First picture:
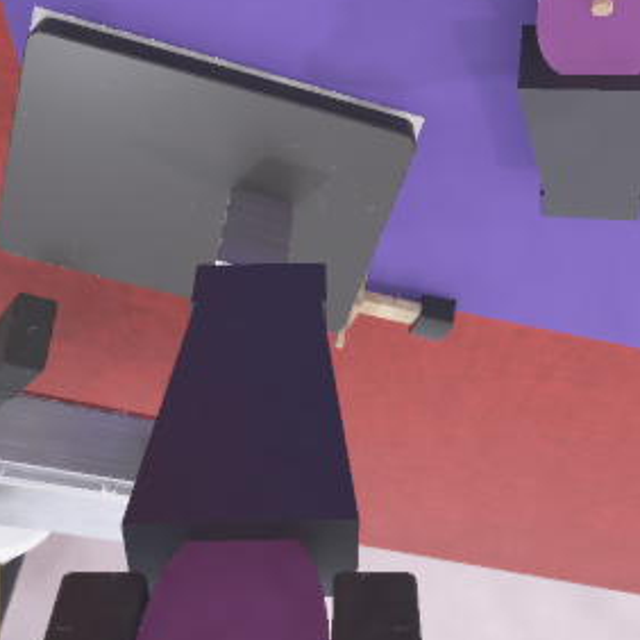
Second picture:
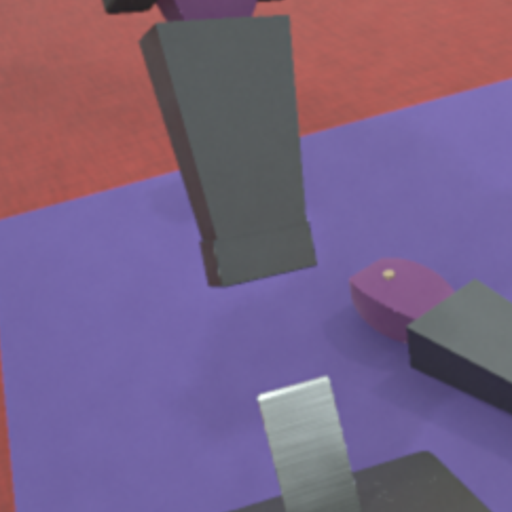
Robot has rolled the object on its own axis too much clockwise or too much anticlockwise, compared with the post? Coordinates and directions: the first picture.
anticlockwise
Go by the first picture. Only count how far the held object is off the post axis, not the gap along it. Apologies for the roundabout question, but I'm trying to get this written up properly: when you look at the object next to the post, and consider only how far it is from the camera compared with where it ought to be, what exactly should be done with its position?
Move it farther from the camera
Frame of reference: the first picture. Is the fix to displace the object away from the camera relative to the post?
Yes
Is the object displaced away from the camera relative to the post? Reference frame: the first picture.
No
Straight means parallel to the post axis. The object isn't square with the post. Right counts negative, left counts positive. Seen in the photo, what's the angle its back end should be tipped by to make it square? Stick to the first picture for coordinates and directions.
2°
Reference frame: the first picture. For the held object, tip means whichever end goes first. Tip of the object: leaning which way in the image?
Left
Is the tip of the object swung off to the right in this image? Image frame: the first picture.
No.
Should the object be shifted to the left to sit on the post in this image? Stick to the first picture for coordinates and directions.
Yes
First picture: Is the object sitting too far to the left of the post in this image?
No
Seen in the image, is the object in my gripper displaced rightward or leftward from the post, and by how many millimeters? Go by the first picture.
Rightward, 2.5 mm
